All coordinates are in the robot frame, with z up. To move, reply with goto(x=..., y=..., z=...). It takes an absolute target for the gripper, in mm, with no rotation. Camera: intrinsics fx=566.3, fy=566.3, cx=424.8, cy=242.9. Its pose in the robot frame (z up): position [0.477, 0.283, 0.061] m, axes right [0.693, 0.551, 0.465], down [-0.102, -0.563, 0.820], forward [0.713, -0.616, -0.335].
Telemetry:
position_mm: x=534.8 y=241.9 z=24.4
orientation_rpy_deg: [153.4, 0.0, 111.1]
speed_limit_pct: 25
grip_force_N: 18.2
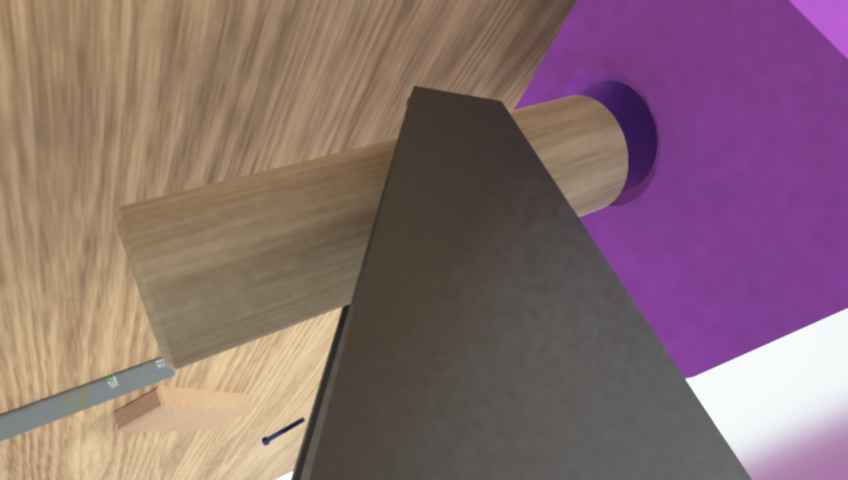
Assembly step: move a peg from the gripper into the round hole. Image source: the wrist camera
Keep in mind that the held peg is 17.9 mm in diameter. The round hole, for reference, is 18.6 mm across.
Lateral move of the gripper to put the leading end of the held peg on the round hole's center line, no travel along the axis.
goto(x=535.4, y=240.2, z=22.1)
